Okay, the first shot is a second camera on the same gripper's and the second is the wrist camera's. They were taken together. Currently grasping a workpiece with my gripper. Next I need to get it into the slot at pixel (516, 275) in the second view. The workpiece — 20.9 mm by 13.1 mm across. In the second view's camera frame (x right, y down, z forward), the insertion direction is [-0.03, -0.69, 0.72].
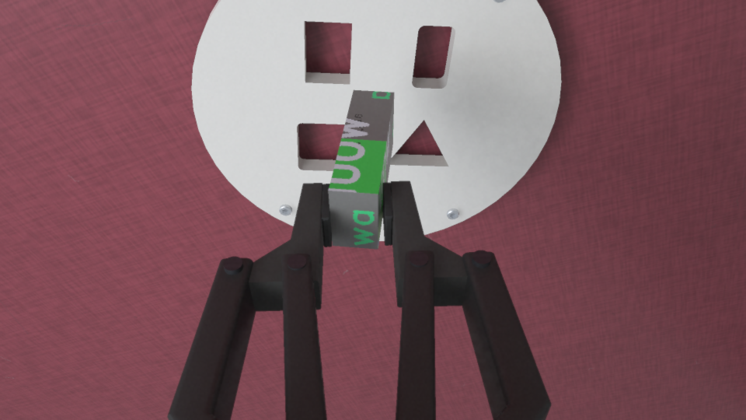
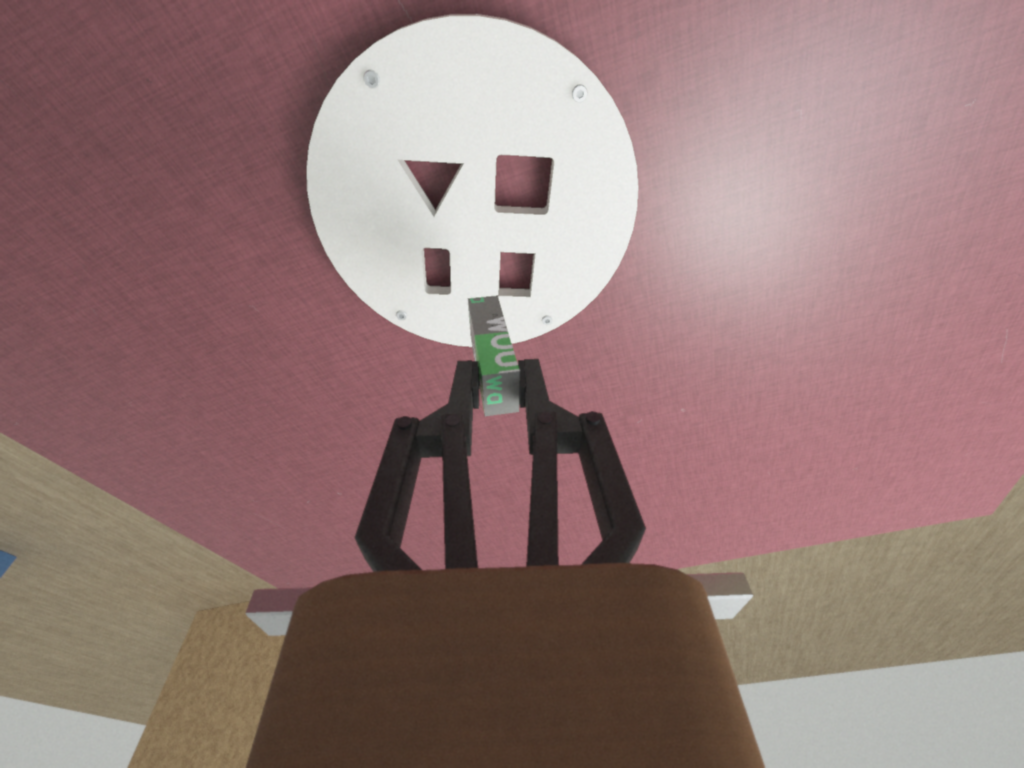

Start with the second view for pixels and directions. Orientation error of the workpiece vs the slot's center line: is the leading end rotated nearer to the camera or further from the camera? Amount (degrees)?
0°
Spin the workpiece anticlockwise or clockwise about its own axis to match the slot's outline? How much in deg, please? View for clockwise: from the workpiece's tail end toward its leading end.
clockwise, 4°
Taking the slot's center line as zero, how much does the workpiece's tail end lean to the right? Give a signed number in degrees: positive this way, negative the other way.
8
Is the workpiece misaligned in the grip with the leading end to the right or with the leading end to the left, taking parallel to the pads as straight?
left
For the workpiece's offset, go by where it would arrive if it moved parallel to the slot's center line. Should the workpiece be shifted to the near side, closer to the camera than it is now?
No
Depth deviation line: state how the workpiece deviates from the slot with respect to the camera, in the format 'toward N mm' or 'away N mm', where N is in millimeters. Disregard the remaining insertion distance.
toward 2.6 mm
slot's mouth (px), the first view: (328, 54)
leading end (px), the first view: (373, 118)
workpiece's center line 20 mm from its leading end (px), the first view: (366, 155)
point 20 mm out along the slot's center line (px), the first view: (326, 82)
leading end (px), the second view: (483, 316)
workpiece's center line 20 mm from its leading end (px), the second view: (490, 345)
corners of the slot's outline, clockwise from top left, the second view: (500, 251), (535, 253), (531, 297), (497, 296)
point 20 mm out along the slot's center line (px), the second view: (517, 297)
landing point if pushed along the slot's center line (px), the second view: (484, 271)
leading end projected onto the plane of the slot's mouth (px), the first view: (370, 59)
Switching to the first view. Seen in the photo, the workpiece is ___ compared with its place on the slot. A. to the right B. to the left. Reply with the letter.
A
